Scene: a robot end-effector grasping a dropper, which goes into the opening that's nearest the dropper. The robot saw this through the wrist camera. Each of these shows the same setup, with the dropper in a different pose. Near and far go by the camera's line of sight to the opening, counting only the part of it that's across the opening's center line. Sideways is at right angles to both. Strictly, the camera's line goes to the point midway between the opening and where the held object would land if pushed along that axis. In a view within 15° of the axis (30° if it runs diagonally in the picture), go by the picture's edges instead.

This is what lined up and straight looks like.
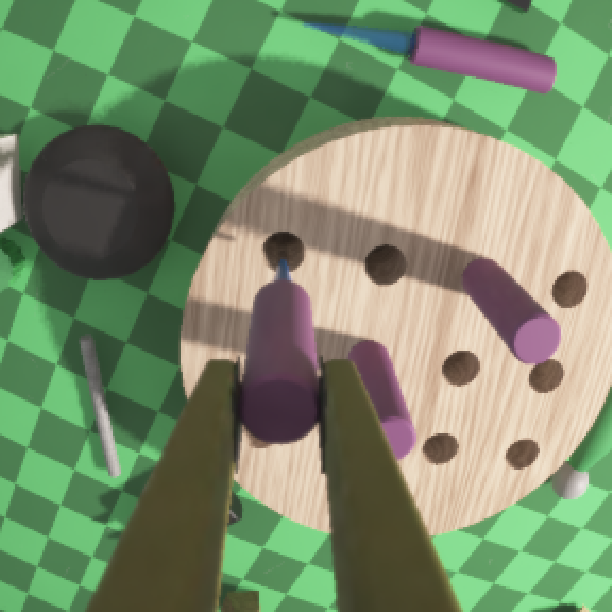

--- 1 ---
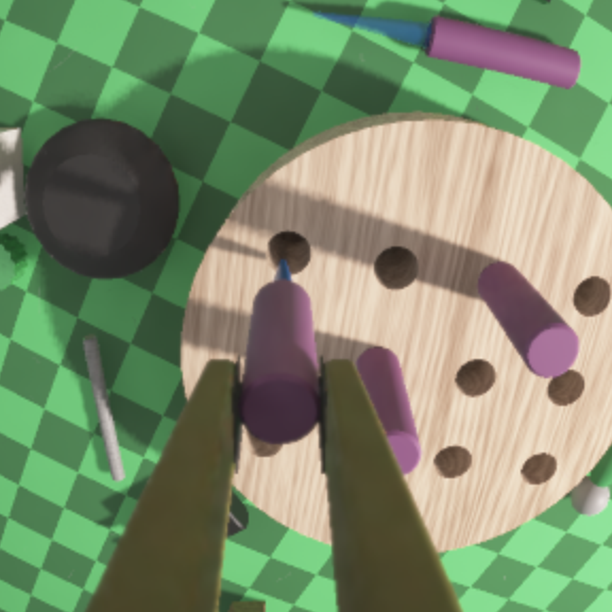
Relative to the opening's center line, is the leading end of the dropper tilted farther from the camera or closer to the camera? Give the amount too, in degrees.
0°
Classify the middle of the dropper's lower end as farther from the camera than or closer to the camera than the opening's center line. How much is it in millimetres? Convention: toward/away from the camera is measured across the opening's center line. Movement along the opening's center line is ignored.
3.1 mm farther
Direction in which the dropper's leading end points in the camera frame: [0.00, -0.30, 0.95]

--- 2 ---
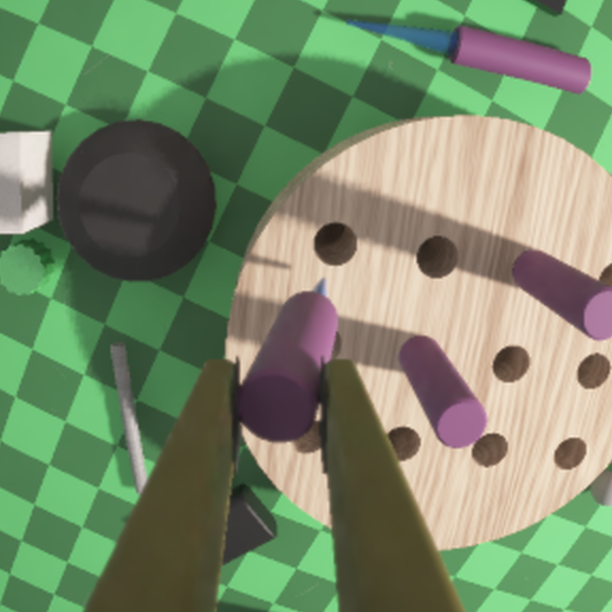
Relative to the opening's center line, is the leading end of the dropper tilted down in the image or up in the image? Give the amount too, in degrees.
1° up
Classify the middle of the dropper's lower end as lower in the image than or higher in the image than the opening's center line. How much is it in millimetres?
10.9 mm lower
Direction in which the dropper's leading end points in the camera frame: [0.14, -0.23, 0.96]

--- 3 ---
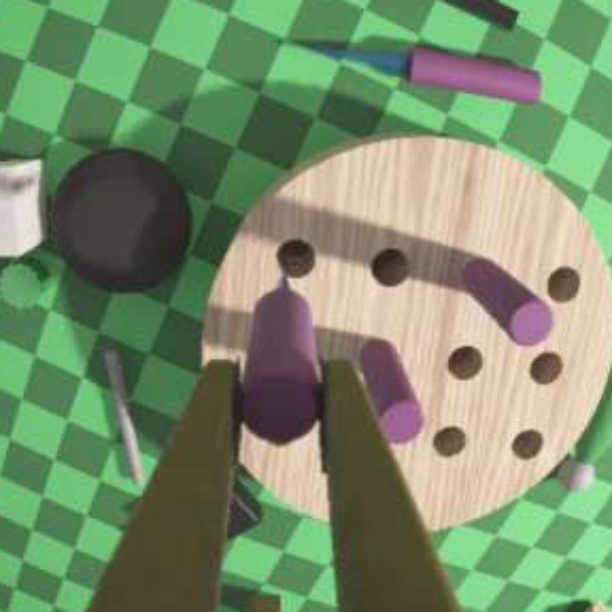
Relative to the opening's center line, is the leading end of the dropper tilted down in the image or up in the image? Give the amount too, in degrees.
0°
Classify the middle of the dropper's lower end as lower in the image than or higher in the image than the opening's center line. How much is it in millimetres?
0.8 mm higher
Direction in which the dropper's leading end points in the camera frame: [0.00, -0.25, 0.97]

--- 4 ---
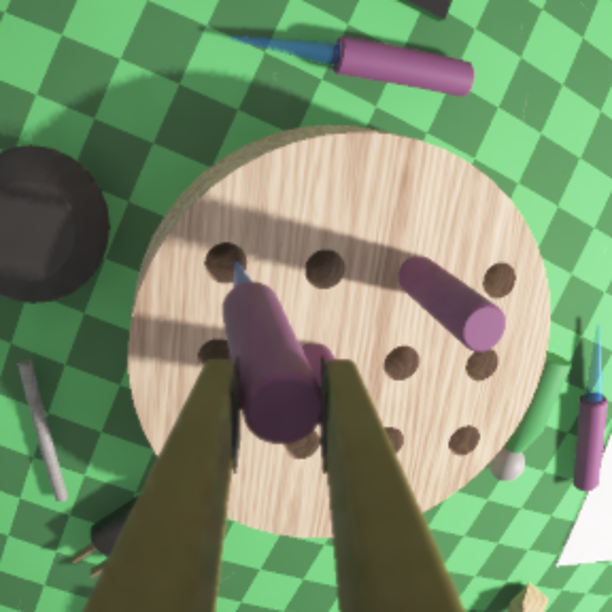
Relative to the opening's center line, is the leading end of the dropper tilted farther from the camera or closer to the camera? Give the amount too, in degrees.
0°
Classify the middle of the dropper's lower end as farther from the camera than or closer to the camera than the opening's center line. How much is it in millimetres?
2.7 mm closer
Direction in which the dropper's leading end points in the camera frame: [-0.16, -0.29, 0.94]

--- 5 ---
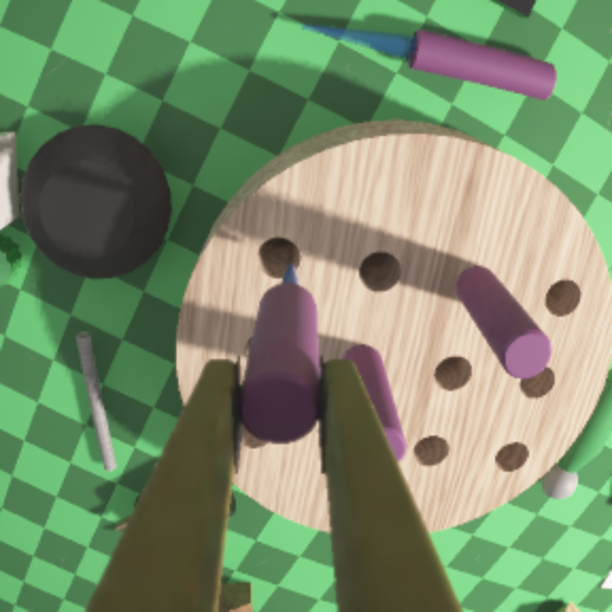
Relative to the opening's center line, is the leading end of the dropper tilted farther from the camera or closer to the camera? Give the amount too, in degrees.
3° farther
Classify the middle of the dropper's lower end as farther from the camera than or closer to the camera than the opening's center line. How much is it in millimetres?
0.9 mm closer
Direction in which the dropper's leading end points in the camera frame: [0.03, -0.28, 0.96]

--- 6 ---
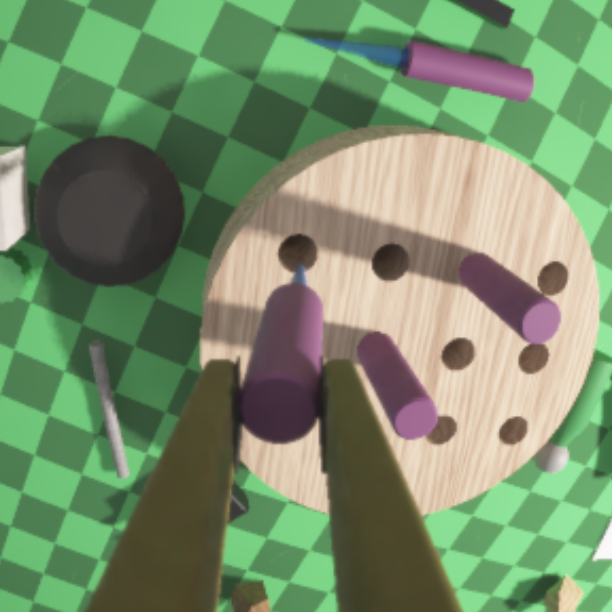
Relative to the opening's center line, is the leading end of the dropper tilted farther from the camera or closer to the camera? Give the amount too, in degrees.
5° farther
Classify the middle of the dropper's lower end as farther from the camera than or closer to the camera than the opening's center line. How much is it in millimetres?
3.8 mm closer
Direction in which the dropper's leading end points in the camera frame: [0.06, -0.28, 0.96]

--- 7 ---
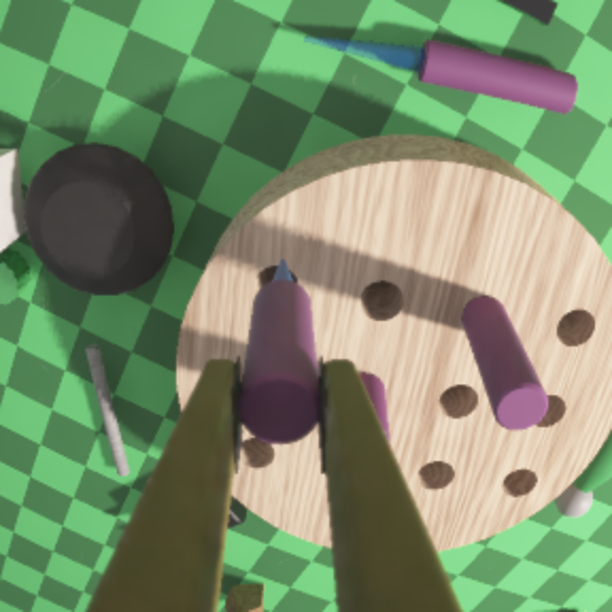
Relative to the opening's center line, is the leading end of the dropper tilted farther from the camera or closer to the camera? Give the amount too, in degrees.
6° farther
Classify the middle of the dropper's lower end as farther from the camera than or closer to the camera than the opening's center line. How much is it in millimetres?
10.2 mm closer
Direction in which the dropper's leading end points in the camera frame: [0.00, -0.30, 0.95]
